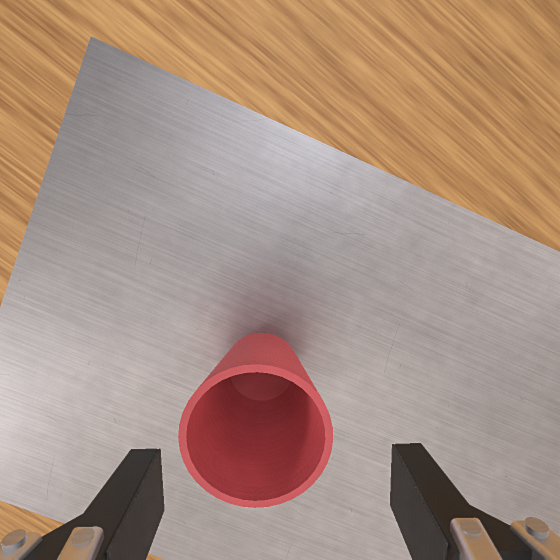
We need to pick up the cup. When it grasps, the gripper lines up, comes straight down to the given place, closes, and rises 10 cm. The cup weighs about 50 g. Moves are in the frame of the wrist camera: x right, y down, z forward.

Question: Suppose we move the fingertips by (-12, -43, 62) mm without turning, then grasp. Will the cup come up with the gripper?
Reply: No
